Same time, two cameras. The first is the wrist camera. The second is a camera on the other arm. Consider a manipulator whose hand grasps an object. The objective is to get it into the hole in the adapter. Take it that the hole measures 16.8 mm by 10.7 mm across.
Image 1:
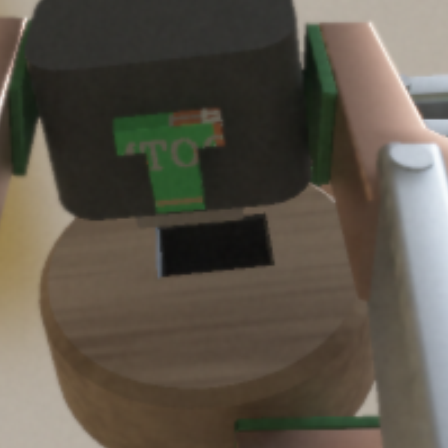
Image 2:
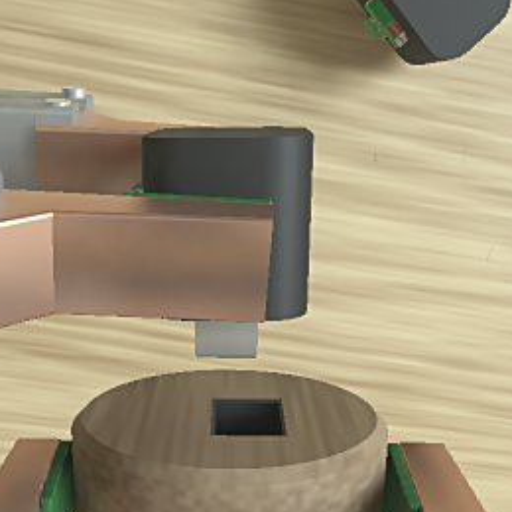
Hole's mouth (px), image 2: (247, 416)
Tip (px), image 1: (190, 203)
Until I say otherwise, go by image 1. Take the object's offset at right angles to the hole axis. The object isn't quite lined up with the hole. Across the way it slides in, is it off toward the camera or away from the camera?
toward
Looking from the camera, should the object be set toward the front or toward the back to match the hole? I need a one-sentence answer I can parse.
It should be set toward the back.
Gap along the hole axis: 11.3 mm
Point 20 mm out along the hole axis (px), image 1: (196, 141)
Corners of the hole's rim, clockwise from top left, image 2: (215, 399), (278, 399), (283, 434), (213, 434)
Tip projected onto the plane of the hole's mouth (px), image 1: (199, 260)
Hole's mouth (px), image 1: (213, 244)
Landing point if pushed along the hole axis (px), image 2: (227, 411)
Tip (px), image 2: (228, 345)
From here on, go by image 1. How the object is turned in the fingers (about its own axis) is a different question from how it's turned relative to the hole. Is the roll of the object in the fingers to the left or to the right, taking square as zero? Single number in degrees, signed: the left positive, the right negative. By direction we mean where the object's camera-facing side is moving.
0
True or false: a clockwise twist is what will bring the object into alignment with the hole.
False
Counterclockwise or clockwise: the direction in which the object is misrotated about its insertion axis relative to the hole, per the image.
clockwise
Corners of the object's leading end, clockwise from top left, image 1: (142, 188), (238, 179), (241, 219), (140, 228)
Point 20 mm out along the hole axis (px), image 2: (249, 295)
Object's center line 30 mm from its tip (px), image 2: (229, 152)
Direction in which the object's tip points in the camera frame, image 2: [0.01, 0.95, 0.32]
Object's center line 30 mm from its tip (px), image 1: (161, 32)
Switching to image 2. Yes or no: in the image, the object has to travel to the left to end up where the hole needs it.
No
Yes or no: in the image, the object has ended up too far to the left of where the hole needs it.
Yes
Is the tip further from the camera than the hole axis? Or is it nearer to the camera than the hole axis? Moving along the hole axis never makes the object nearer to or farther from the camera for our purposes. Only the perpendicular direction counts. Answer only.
Further
